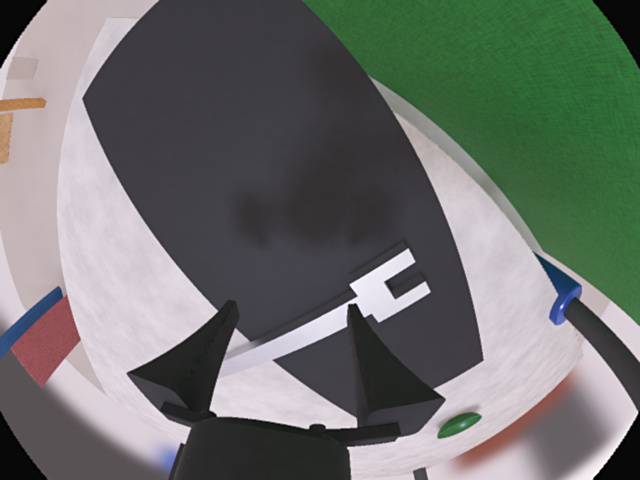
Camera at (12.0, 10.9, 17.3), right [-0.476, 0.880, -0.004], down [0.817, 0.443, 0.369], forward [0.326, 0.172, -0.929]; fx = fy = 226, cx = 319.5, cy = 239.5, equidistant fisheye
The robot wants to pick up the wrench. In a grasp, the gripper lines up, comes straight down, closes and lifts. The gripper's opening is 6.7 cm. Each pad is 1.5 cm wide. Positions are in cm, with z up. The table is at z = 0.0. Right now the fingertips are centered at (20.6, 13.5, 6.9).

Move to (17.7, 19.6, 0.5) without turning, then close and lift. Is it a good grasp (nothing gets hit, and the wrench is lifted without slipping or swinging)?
No.

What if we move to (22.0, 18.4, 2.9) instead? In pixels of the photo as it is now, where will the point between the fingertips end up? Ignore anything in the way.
(342, 313)

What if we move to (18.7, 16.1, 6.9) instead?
(343, 306)

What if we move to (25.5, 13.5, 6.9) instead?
(263, 355)

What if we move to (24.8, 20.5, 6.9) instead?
(349, 376)

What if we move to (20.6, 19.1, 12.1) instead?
(381, 408)

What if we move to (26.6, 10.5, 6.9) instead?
(221, 345)
